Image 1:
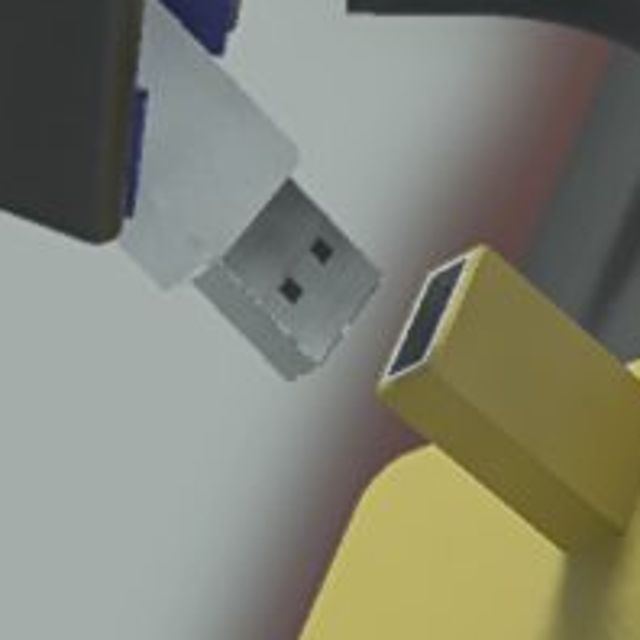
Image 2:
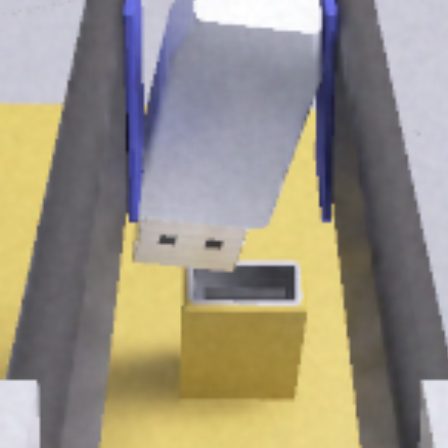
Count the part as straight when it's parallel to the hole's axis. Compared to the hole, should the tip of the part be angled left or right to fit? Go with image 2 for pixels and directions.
Right.
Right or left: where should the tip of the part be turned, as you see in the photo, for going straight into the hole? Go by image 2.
right
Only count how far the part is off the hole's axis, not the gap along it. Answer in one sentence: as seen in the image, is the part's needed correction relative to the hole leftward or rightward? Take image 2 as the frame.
Its needed correction is rightward.
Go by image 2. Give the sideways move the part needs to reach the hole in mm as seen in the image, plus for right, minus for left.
+7.5 mm
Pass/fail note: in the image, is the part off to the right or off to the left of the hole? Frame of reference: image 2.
Off to the left
